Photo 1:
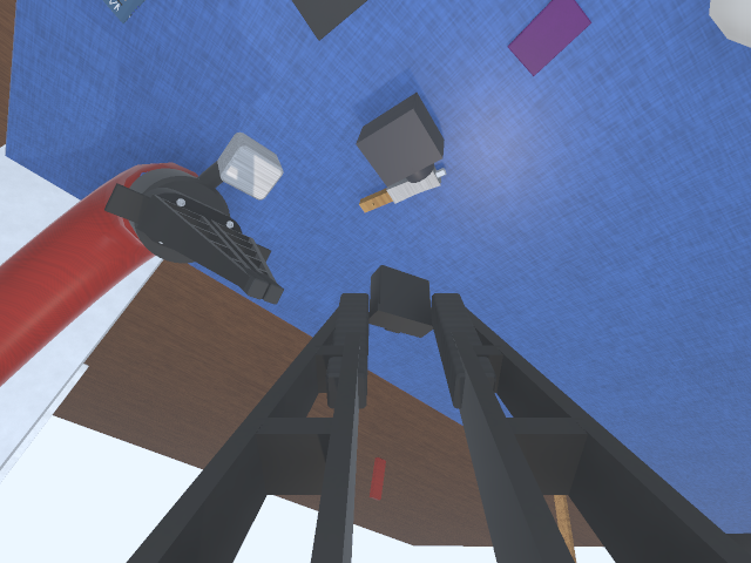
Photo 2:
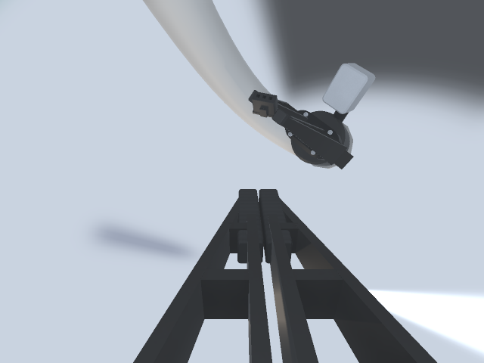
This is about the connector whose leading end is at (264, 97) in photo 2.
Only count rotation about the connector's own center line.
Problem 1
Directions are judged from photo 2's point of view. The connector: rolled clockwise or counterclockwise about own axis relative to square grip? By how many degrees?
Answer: 27° counterclockwise
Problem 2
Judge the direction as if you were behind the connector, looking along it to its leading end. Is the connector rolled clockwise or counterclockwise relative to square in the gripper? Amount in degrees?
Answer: 27° clockwise
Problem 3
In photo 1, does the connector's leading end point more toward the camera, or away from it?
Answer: away
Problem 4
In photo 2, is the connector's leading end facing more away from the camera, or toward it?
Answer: toward
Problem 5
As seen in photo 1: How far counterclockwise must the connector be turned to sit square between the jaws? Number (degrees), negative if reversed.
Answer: 27
